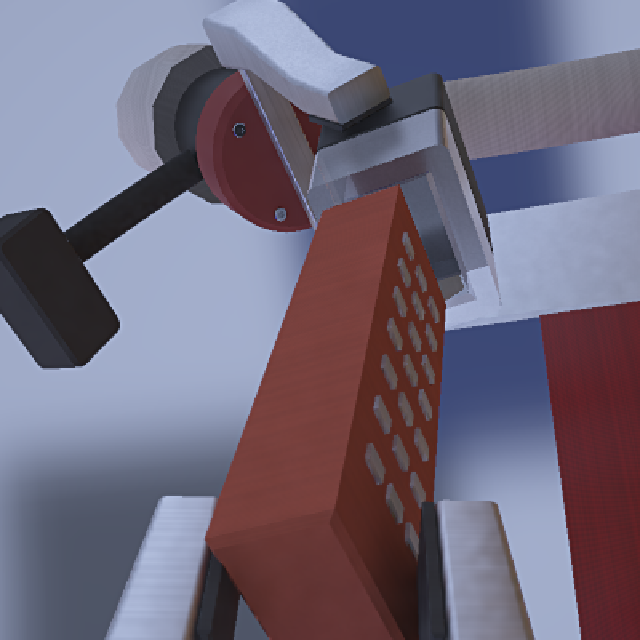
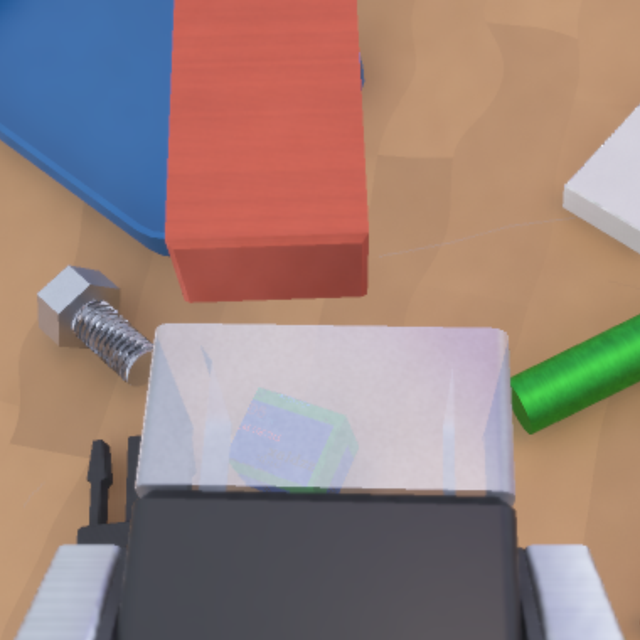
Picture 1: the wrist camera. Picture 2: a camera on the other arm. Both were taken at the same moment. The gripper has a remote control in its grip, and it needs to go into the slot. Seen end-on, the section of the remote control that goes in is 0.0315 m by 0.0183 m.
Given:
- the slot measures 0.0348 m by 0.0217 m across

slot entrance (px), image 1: [407, 253]
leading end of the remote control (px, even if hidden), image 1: [386, 256]
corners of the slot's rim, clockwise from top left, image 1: [343, 207], [426, 179], [469, 296], [391, 319]
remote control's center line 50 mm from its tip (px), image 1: [363, 375]
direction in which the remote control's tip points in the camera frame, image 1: [0.10, -0.57, 0.81]
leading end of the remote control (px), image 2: [271, 274]
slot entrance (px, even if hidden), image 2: [335, 387]
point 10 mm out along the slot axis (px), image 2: [337, 332]
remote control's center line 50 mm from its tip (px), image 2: [269, 37]
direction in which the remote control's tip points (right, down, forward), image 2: [0.04, 0.93, -0.36]
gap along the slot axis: 19.9 mm
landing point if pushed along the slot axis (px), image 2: [263, 382]
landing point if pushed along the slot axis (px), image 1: [388, 217]
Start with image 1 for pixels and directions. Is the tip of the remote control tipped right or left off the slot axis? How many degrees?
right, 4°
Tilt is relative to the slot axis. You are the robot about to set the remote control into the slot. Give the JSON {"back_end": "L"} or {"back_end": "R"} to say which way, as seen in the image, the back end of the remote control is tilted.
{"back_end": "L"}
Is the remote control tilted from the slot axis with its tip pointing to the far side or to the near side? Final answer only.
far side
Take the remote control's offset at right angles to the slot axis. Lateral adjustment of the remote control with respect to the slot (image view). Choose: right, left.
Right
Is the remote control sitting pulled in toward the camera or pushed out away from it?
Pulled in toward the camera, 9.8 mm.
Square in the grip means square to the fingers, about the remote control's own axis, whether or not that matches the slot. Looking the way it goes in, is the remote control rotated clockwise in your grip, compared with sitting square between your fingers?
No
